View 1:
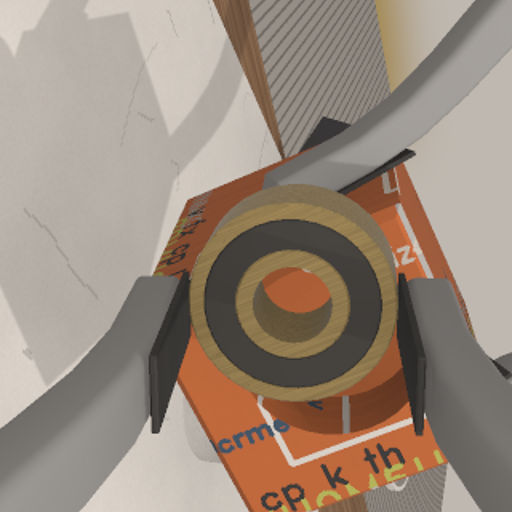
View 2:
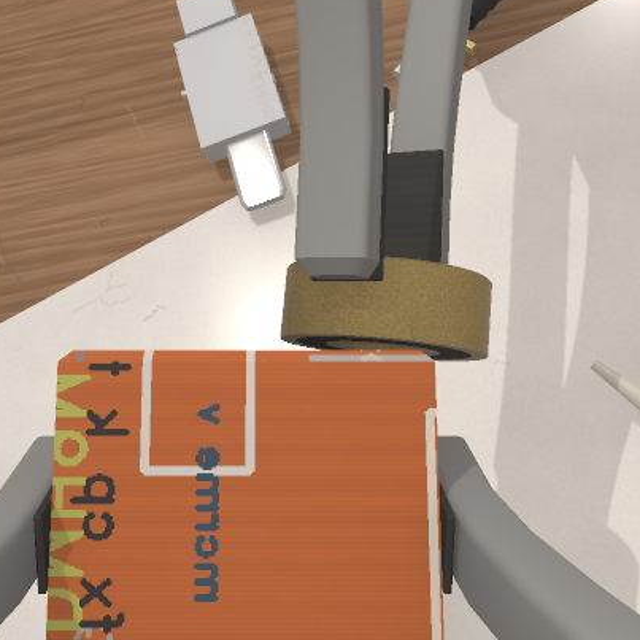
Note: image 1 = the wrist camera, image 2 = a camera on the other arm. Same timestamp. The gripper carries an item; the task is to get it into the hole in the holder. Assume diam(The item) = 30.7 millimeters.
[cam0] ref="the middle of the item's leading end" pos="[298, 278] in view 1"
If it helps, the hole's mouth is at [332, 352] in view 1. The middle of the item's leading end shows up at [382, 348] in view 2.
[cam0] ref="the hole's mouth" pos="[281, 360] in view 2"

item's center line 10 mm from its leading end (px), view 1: [292, 302]
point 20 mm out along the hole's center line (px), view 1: [331, 427]
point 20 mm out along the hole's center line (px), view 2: [280, 230]
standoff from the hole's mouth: 1.7 mm
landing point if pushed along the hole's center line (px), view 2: [382, 360]
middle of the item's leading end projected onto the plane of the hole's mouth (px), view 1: [299, 273]
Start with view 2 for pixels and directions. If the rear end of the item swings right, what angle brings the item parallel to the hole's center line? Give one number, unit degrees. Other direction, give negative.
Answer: -5.8
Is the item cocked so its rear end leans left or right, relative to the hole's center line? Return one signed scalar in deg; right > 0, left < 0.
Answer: 5.8
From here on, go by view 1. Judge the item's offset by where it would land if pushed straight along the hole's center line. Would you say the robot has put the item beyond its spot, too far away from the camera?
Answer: No
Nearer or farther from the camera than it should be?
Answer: nearer
